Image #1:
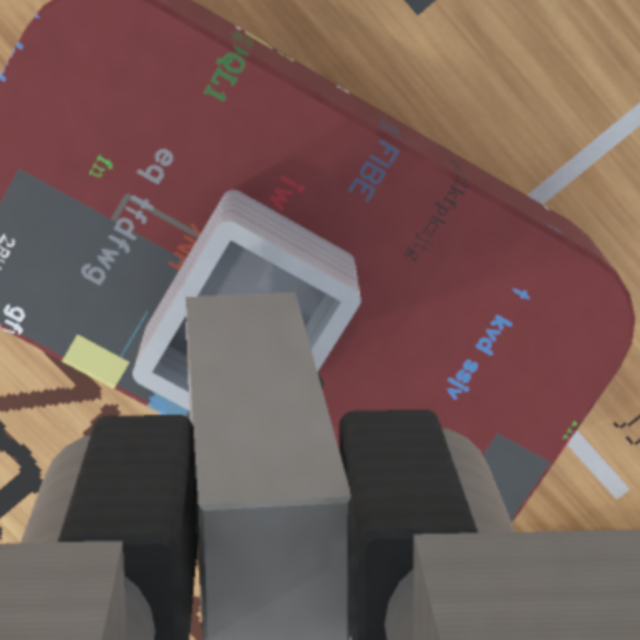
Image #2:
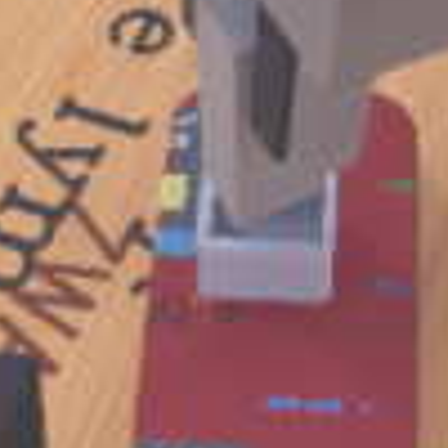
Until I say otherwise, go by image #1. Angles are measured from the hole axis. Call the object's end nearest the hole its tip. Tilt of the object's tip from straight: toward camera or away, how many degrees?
Toward, 2.3°

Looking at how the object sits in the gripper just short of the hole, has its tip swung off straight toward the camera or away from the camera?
Its tip has swung 2.3° toward the camera.

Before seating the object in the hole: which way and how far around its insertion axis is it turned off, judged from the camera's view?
counterclockwise 31.1°

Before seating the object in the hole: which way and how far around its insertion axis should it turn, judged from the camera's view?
clockwise 31.1°

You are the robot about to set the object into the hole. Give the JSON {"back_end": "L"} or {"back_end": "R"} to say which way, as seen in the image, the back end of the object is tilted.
{"back_end": "R"}
